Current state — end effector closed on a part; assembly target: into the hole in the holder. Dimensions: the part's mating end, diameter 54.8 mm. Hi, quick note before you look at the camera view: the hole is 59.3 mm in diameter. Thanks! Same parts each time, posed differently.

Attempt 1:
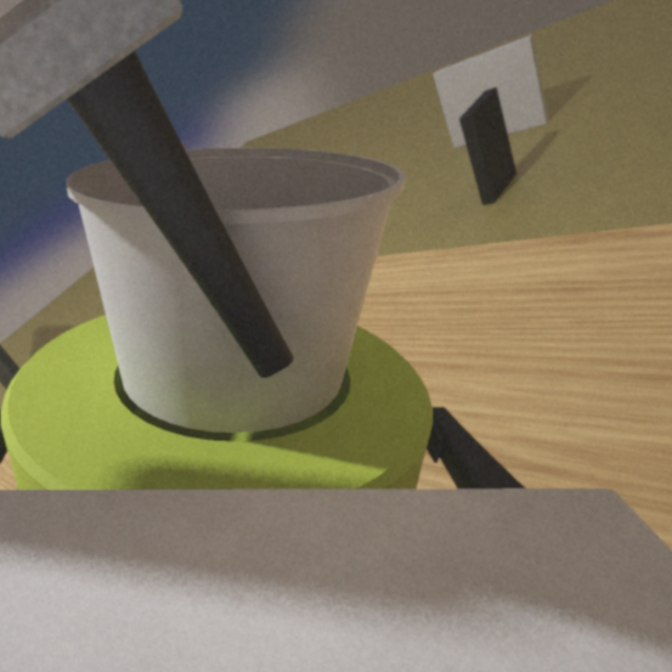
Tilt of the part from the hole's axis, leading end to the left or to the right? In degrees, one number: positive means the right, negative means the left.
0.0
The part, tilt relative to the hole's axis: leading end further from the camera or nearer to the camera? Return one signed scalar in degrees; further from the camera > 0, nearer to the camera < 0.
0.0
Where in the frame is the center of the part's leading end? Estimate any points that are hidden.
x=230, y=368
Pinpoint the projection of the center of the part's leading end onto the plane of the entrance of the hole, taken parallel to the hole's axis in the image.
x=230, y=371

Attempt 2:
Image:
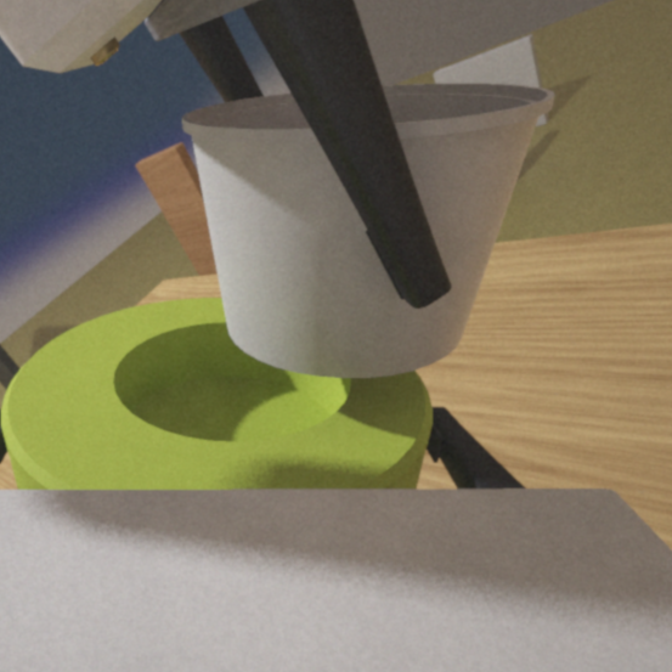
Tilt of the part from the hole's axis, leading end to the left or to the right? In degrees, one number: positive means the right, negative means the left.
3.1
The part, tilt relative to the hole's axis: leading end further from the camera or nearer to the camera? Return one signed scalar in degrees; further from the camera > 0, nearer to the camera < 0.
1.4
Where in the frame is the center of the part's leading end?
x=339, y=319
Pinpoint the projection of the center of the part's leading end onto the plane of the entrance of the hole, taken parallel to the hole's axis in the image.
x=334, y=365

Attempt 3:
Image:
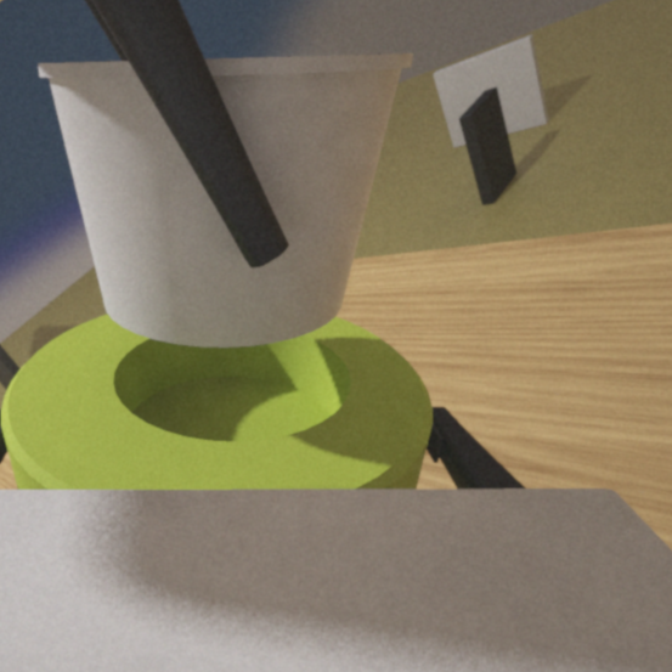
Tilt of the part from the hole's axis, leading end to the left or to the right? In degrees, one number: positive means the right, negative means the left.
0.0
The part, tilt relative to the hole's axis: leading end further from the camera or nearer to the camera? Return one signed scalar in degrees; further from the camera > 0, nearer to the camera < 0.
-0.2
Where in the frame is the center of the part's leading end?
x=222, y=294
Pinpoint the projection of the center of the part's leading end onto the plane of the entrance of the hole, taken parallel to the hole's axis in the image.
x=222, y=371

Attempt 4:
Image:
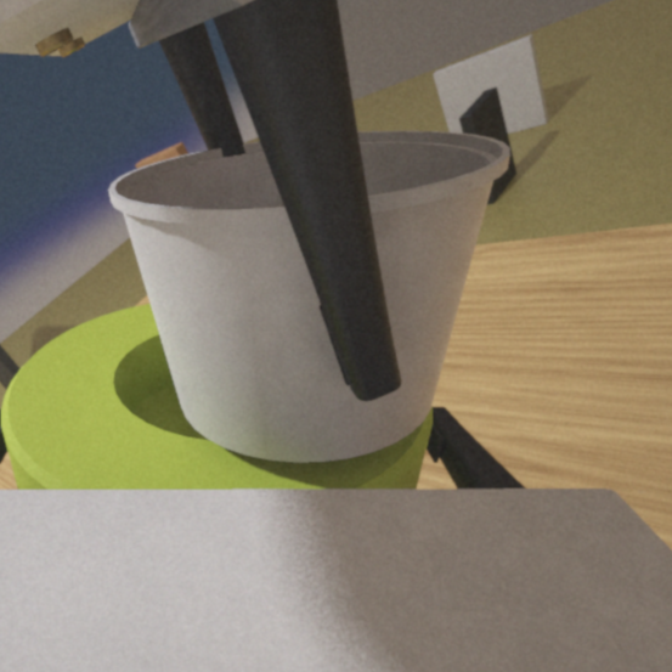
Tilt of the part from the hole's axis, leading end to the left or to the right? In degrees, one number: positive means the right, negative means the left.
5.5
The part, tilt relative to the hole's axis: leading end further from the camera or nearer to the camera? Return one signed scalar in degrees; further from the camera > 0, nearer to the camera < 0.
-0.1
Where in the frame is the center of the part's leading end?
x=301, y=385
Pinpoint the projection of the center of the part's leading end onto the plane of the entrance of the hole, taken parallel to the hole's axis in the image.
x=299, y=403

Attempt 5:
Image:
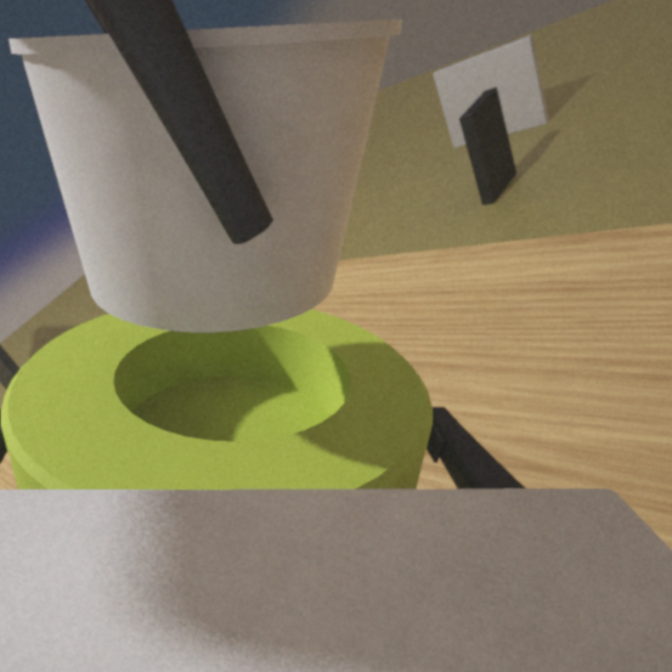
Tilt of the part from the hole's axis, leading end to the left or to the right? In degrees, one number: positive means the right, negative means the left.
1.0
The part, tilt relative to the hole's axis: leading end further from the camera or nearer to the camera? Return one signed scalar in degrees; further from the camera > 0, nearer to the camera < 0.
2.1
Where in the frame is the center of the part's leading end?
x=211, y=276
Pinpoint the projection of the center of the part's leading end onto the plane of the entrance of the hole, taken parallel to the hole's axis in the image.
x=212, y=373

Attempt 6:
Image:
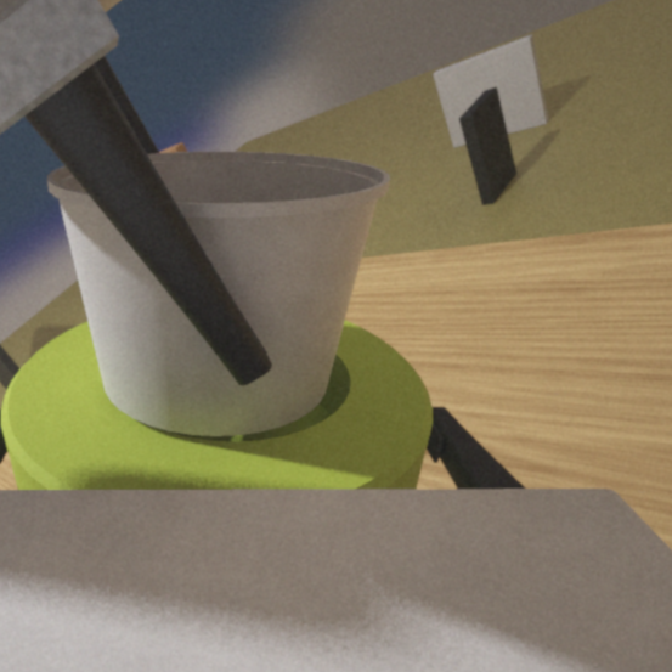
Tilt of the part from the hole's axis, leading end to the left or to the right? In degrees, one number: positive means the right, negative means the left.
-1.0
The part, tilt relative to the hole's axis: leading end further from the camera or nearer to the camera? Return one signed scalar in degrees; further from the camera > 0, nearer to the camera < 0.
-1.7
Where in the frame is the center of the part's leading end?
x=214, y=372
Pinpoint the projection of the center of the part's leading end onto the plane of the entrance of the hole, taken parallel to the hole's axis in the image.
x=214, y=376

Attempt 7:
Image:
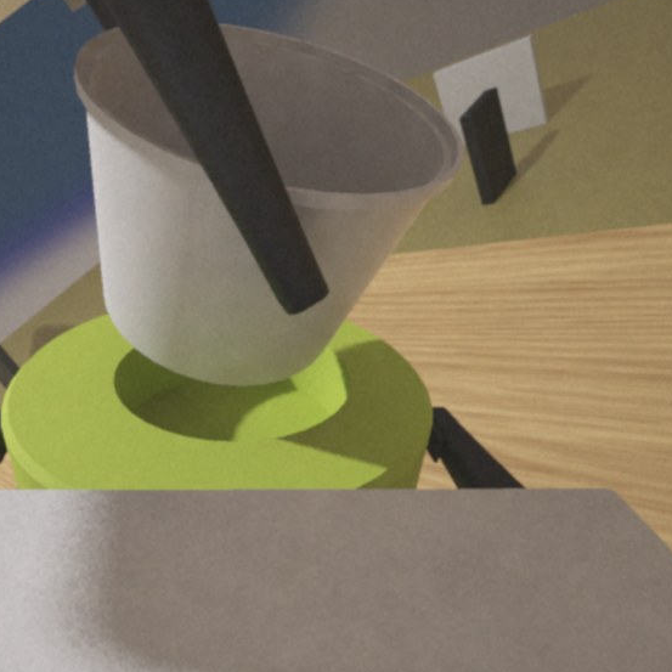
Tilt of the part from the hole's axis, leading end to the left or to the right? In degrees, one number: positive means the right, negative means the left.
-11.9
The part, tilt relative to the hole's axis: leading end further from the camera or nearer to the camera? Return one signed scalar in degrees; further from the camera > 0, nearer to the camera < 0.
17.0
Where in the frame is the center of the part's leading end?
x=219, y=299
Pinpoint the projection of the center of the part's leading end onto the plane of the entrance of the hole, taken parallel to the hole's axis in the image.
x=219, y=367

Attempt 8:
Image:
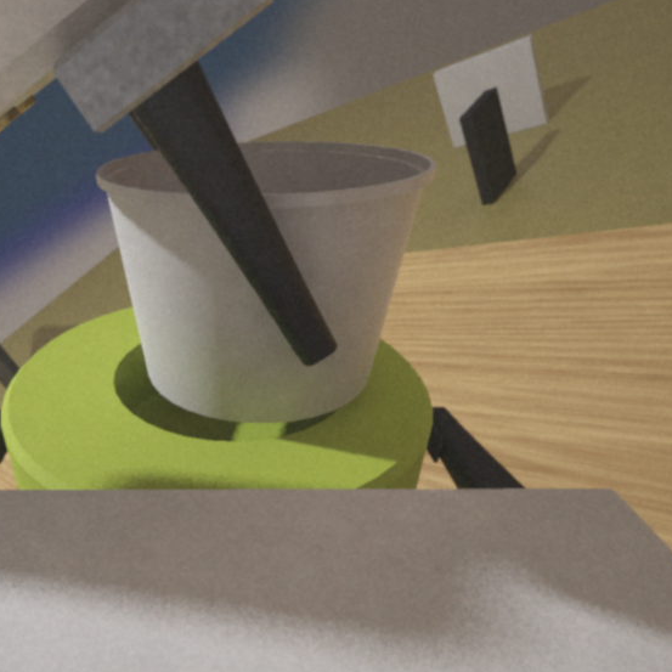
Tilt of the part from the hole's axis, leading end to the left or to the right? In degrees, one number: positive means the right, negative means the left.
0.8
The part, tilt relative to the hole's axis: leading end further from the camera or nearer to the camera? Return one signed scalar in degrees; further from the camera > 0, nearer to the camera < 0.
-0.7
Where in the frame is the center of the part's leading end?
x=256, y=361
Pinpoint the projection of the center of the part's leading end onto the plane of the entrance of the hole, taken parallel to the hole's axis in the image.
x=256, y=369
